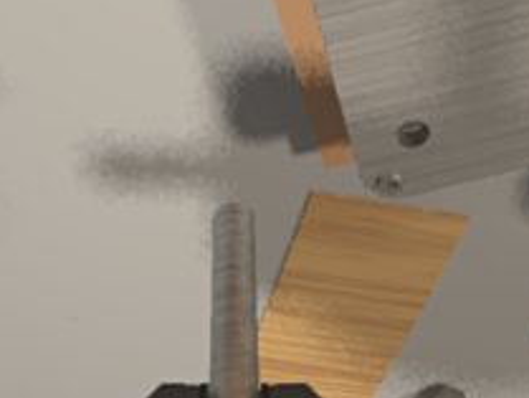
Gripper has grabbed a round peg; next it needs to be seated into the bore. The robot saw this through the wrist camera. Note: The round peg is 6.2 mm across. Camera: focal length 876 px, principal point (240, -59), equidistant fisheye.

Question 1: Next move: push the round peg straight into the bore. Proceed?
Not yet. Move the round peg 31 mm right and 12 mm away from the camera. Then guide it straight in.

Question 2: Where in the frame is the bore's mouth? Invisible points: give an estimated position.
(412, 134)

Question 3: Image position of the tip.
(233, 217)

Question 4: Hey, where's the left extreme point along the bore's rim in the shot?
(395, 136)

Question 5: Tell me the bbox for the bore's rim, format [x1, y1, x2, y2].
[395, 120, 429, 148]

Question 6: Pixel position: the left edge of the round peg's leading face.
(213, 219)

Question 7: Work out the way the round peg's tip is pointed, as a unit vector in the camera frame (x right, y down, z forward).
[-0.01, -0.41, 0.91]

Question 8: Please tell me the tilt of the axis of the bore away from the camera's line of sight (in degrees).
37°

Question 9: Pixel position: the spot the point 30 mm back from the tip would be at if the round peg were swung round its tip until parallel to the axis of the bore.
(225, 372)

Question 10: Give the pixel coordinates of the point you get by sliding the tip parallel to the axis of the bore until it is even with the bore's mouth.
(239, 99)
